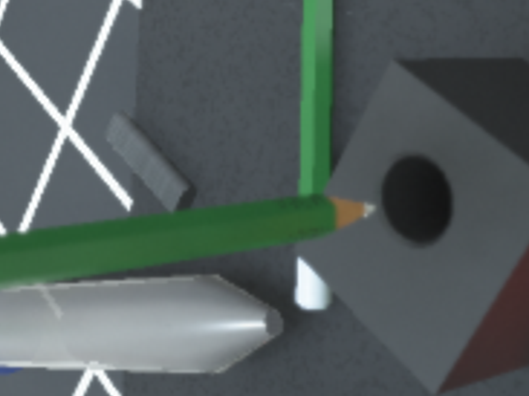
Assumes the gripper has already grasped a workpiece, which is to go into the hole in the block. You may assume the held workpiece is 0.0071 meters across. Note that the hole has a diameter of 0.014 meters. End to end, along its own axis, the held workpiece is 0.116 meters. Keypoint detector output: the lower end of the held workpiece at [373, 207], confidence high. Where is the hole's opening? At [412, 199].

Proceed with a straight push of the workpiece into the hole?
No. Move the workpiece 4.8 mm closer to the camera. Then push it straight in.
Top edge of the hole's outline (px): [404, 156]
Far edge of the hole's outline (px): [378, 204]
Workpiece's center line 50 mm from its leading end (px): [131, 242]
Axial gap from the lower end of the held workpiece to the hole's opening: 4.1 mm
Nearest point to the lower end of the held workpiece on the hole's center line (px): [396, 201]
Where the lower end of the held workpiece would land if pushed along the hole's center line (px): [389, 205]
